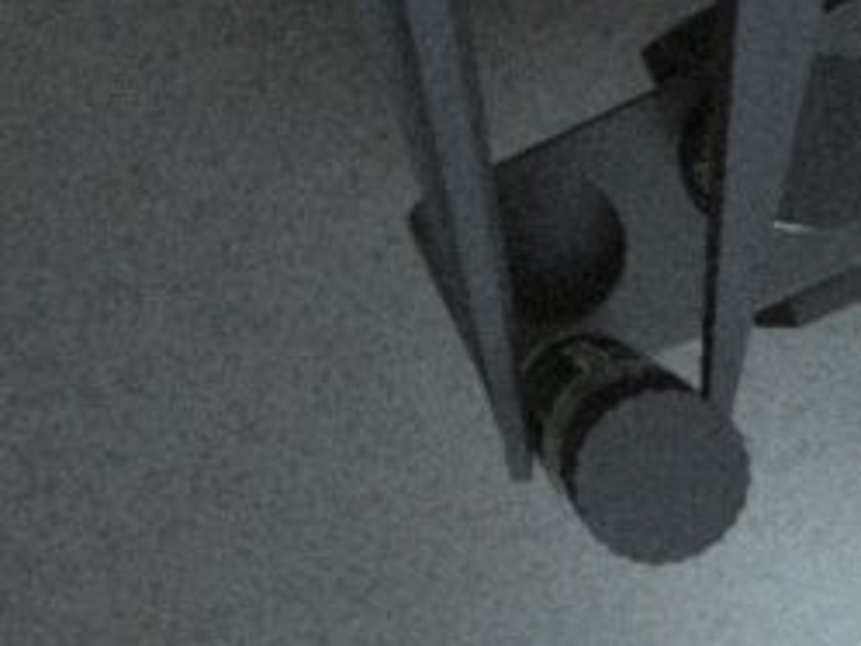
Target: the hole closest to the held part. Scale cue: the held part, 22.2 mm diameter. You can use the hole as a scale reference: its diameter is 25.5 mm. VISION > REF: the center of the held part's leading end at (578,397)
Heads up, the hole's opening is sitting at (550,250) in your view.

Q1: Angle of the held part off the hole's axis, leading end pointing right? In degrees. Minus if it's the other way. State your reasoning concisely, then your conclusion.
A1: Leading end at (578,397)
50 mm back along its center line: (650,466)
If it were straight, that would be at (597,468)
The difference has a component of 52.9 px right
At about 8.27 px/mm, that's 52.9 / 8.27 = 6.4 mm
Its tail end leans asin(6.4 / 50) = 7° that way, so its leading end points left
So: -7
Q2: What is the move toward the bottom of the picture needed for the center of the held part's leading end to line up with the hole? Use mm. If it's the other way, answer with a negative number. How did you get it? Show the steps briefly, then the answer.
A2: Leading end at (578,397), hole at (550,250)
Gap along the axis ≈ 11.8 mm
Pushed straight in, it lands at (575,385)
Its miss has a component of 135.1 px toward the bottom of the picture
Scale that way ≈ 5.92 px/mm
Offset = 135.1 / 5.92 = 22.8 mm
So: -22.8
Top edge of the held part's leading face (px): (579,341)
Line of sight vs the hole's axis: 3 degrees
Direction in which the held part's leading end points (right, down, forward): [-0.15, -0.24, 0.96]
